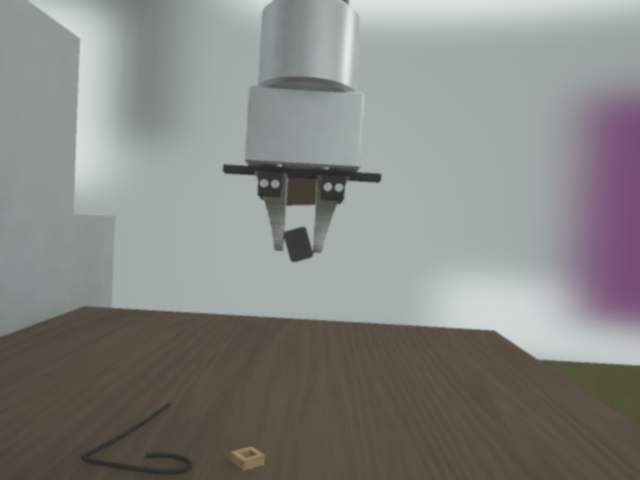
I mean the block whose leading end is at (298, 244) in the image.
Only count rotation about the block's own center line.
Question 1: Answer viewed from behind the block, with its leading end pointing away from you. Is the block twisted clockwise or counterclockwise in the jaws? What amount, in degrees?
Clockwise, 19 deg

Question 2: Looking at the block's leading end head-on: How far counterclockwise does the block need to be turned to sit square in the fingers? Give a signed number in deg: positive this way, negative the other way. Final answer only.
-19

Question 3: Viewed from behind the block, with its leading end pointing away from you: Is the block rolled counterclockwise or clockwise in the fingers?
Clockwise

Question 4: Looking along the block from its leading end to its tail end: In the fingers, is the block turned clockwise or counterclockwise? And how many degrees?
Counterclockwise, 19 deg
